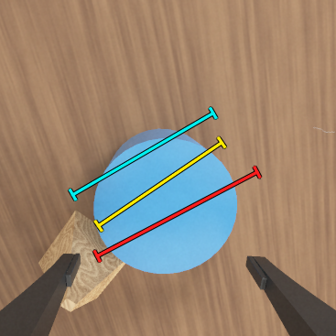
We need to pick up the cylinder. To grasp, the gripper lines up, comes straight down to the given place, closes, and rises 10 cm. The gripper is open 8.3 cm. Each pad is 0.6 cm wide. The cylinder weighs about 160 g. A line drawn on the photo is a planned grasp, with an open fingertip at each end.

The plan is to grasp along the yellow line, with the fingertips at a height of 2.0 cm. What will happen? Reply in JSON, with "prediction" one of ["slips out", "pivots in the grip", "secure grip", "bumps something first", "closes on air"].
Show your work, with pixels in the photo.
Open fingertips: [98, 225] and [221, 142]
Way in: clear.
The fingers overlap it by 3.1 cm from their tips.
Width at the pads: 6.5 cm
Once gripped, the pads press on it about 5° from head-on.
Weight: about 160 g
Center of mass: [162, 196], 0.5 cm horizontally from the middle of where it's gripped
The pads can hold that.
Answer: {"prediction": "secure grip"}
